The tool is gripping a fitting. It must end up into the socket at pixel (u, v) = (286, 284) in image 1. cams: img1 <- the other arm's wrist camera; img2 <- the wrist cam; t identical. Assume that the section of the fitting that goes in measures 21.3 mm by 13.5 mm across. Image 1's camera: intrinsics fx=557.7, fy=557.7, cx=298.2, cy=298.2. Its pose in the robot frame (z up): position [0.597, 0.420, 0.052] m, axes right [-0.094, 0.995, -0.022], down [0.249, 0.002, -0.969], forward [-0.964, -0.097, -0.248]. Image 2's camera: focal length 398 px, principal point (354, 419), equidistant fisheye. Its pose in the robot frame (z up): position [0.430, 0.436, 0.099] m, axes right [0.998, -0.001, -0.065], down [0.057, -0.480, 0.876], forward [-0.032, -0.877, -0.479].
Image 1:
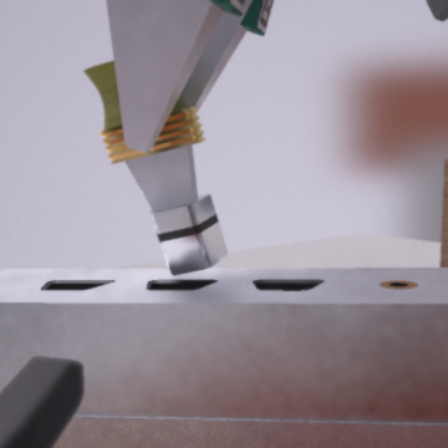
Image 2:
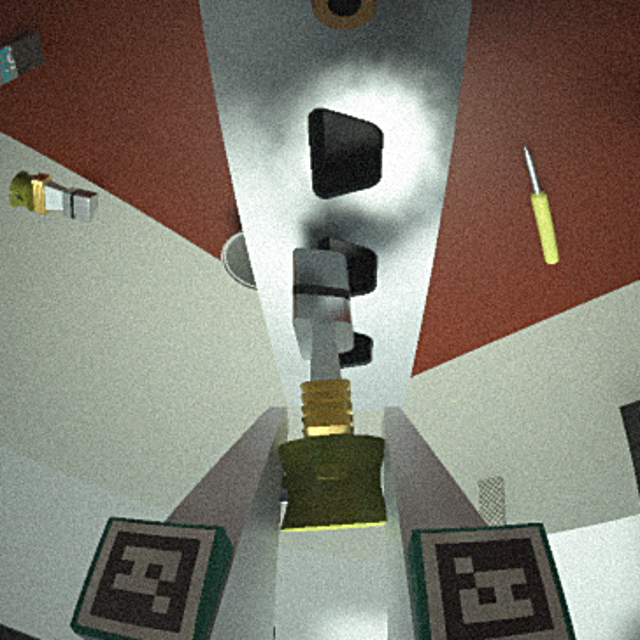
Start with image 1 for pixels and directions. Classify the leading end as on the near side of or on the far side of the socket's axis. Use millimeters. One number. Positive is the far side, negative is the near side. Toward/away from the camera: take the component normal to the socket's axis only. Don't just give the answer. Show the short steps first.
Image 1: leading end at (195, 265), socket at (286, 284)
Image 2: leading end at (321, 270), socket at (346, 155)
Let g be the gap along the axis, d the offset away from image 1's camera, and s the offset to the right in image 1
s ≈ -29.5 mm
In image 1 it looks 7.2 mm out along the axis: 0.97 g + 0.22 d + 0.02 s = 7.2
In image 2 it looks -0.4 mm across the axis (right is positive): -0.92 d - 0.39 s = -0.4
Solving: g = 5.1 mm, d = 12.9 mm
=> 12.9

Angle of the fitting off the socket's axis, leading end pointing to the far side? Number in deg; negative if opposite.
6

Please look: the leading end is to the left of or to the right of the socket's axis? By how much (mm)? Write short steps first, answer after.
Leading end at (195, 265), socket at (286, 284)
Gap along the axis ≈ 5.0 mm
Pushed straight in, it lands at (196, 280)
Its miss has a component of 89.5 px left
Scale that way ≈ 3.03 px/mm
Offset = 89.5 / 3.03 = 29.5 mm
=> Left, 29.5 mm

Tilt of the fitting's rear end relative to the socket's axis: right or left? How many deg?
Left, 13 deg
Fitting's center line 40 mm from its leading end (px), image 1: (157, 147)
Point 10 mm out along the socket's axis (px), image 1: (285, 254)
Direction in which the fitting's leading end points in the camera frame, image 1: [0.23, 0.90, 0.36]
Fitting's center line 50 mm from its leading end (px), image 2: (332, 455)
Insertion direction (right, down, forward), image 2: [0.07, -0.88, 0.48]
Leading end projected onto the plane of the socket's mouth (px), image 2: (323, 259)
